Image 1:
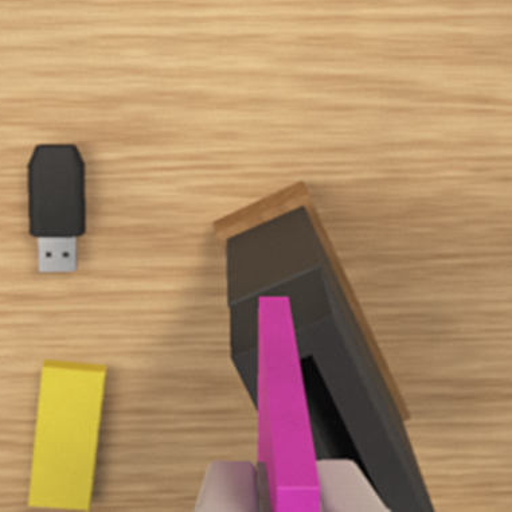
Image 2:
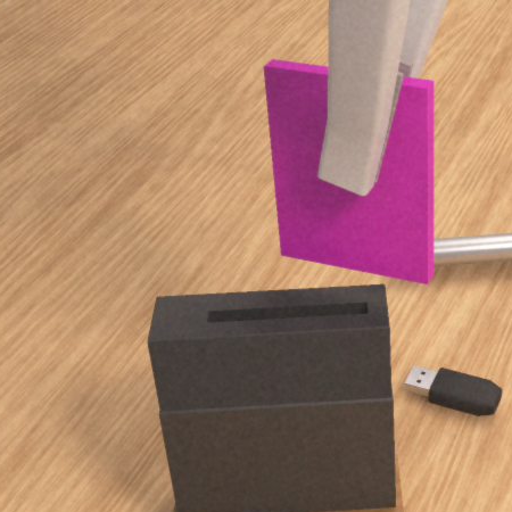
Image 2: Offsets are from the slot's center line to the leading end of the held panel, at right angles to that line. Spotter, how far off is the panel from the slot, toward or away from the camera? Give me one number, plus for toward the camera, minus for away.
-8.1 mm

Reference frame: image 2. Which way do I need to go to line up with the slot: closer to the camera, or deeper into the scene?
Closer to the camera.

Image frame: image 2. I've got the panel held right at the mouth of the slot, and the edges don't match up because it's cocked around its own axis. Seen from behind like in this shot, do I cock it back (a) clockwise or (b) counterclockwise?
b

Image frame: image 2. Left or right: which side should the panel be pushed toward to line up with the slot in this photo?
left
